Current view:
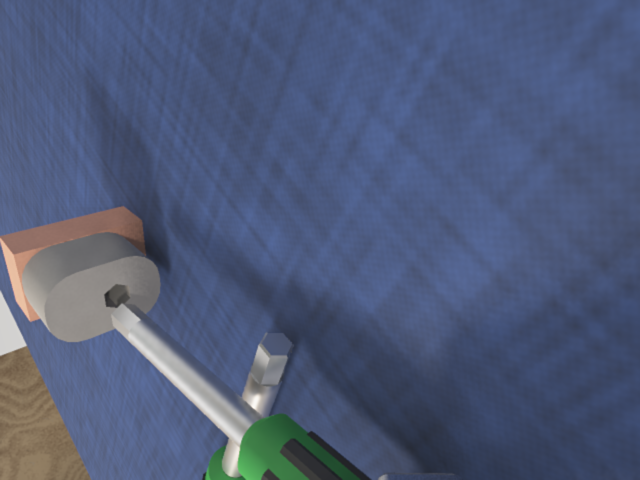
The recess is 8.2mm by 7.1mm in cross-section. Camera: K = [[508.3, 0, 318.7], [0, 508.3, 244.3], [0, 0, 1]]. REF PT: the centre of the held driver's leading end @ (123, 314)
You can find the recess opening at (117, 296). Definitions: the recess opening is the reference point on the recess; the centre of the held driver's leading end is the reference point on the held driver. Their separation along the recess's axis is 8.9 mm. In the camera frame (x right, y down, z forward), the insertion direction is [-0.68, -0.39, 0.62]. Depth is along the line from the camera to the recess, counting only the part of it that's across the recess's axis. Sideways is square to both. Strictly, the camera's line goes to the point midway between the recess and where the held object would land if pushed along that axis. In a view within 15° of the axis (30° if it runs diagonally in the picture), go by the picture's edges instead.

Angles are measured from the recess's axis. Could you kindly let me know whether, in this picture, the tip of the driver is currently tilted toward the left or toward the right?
The tip is tilted toward the left.
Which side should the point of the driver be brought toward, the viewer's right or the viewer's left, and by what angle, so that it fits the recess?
The viewer's right, 3°
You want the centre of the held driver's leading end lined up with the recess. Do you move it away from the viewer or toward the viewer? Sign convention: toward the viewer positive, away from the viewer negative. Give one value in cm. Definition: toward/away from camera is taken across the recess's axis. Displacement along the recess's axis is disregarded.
-0.12
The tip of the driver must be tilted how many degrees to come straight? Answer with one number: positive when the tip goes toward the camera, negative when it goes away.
-2°
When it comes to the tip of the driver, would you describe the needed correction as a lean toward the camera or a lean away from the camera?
Away
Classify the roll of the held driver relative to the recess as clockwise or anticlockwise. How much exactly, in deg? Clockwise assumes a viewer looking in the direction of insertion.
0 degrees
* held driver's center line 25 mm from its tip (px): (175, 361)
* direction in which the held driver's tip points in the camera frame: [-0.72, -0.37, 0.59]
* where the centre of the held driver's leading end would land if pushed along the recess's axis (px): (108, 299)
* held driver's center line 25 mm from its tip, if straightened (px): (169, 364)
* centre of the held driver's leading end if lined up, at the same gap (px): (132, 311)
